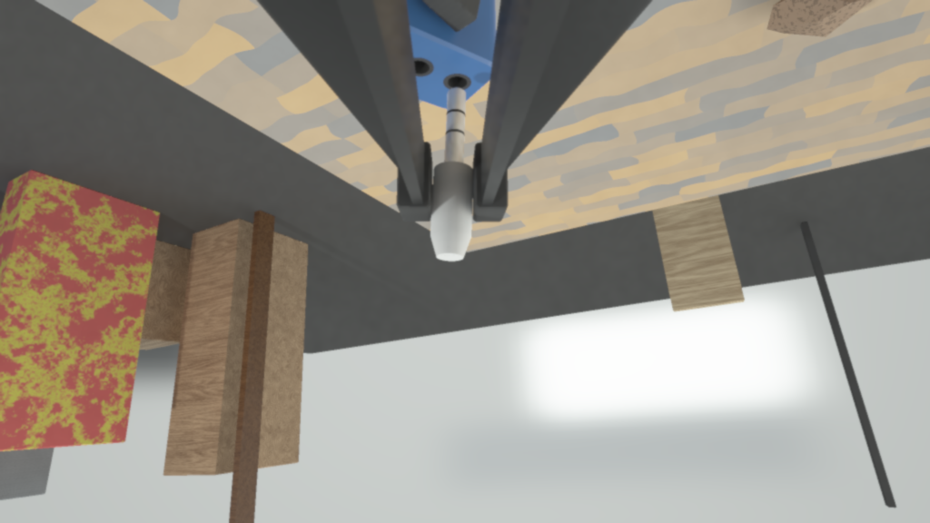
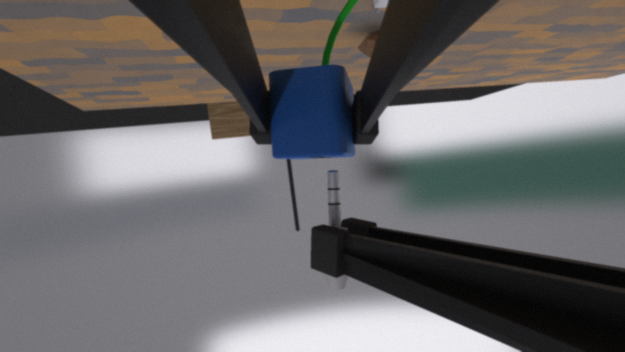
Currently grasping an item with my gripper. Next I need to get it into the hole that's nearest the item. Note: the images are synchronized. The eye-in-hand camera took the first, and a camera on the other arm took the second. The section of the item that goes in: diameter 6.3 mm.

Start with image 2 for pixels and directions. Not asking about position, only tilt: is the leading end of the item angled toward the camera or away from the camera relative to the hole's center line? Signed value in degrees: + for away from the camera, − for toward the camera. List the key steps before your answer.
If it were straight, the item would be seen about 91° from end-on
It's seen about 89° from end-on
Its tail end leans 91 - 89 = 2° toward the camera, so its leading end points away from the camera
Final answer: 2

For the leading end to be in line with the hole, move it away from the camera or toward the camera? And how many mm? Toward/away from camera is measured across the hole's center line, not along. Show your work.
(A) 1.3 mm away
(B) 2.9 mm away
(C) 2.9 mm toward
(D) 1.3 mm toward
Image 2: leading end at (333, 170), hole at (326, 157)
Image 1: leading end at (456, 91), hole at (457, 82)
Let g be the gap along the axis, d the offset away from image 2's camera, and s the offset to the right in image 2
s ≈ 3.2 mm
In image 2 it looks 6.6 mm out along the axis: 1.0 g + 0.02 d = 6.6
In image 1 it looks -0.1 mm across the axis (right is positive): 0.75 d + 0.66 s = -0.1
Solving: g = 6.7 mm, d = -2.9 mm
Final answer: B
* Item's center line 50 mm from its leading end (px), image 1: (451, 228)
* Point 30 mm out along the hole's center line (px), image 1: (457, 159)
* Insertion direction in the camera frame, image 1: [0.00, -0.97, 0.26]
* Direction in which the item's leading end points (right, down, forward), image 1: [0.03, -0.96, 0.28]
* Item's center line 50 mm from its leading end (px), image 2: (336, 268)
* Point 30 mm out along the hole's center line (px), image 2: (328, 215)
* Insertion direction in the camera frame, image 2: [-0.04, -1.00, -0.03]
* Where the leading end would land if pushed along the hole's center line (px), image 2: (332, 157)
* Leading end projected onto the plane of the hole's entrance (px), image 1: (456, 74)
